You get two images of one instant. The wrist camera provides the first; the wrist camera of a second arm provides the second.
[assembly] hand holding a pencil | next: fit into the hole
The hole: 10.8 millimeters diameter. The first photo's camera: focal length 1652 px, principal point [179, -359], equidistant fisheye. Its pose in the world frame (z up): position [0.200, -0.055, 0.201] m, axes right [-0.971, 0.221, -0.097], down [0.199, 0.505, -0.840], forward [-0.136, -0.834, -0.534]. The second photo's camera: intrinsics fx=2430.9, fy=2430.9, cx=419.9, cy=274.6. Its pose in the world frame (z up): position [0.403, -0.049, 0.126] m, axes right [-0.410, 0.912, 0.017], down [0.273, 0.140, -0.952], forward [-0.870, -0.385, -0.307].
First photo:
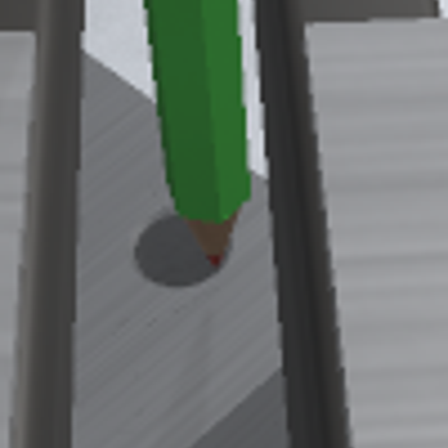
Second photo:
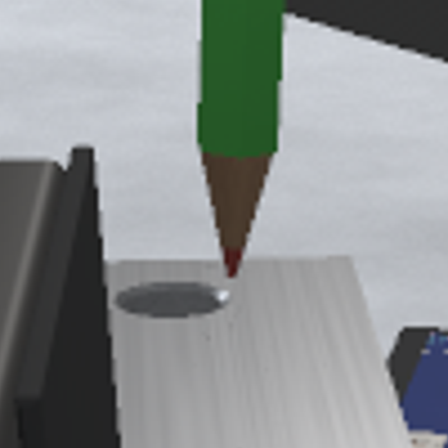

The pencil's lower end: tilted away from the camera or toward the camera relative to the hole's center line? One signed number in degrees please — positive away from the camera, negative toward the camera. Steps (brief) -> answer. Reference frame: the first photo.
Lower end at [215, 263]
30 mm back along its center line: [199, 99]
If it were straight, that would be at [191, 91]
The difference has a component of 8.9 px toward the camera
At about 7.29 px/mm, that's 8.9 / 7.29 = 1.2 mm
Its top leans asin(1.2 / 30) = 2° that way, so its lower end points away from the camera
Answer: 2

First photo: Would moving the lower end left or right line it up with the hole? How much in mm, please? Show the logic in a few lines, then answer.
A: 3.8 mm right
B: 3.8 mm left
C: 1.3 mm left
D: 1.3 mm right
Lower end at [215, 263], hole at [180, 246]
Gap along the axis ≈ 2.4 mm
Pushed straight in, it lands at [217, 275]
Its miss has a component of 32.7 px right
Scale that way ≈ 8.65 px/mm
Offset = 32.7 / 8.65 = 3.8 mm
Answer: B

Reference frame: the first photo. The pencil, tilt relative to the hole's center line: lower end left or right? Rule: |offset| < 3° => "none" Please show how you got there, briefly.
Lower end at [215, 263]
30 mm back along its center line: [199, 99]
If it were straight, that would be at [191, 91]
The difference has a component of 6.9 px right
At about 9.93 px/mm, that's 6.9 / 9.93 = 0.7 mm
Its top leans asin(0.7 / 30) = 1° that way, so its lower end points left
Answer: none

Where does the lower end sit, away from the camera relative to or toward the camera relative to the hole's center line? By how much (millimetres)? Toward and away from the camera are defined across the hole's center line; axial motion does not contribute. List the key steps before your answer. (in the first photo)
The first photo: lower end at [215, 263], hole at [180, 246]
The second photo: lower end at [231, 276], hole at [172, 299]
Let g be the gap along the axis, d the offset away from the first photo's camera, and s the offset to the right in the first photo
s ≈ 3.8 mm
In the first photo it looks -2.6 mm out along the axis: 0.6 g + 0.8 d - 0.01 s = -2.6
In the second photo it looks 2.3 mm out along the axis: 0.95 g + 0.19 d + 0.25 s = 2.3
Solving: g = 2.4 mm, d = -5.0 mm
Answer: 5.0 mm toward

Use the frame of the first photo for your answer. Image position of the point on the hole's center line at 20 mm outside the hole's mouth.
[162, 138]

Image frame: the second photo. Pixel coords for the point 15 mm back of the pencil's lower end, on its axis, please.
[237, 140]

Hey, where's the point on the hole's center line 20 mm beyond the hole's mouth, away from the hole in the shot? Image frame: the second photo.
[169, 116]

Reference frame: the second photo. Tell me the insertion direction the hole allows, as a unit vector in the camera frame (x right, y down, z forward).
[-0.02, 0.95, 0.31]

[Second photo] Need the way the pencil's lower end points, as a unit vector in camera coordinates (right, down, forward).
[-0.06, 0.95, 0.31]

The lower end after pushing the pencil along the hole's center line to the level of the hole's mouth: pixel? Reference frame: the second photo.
[231, 298]
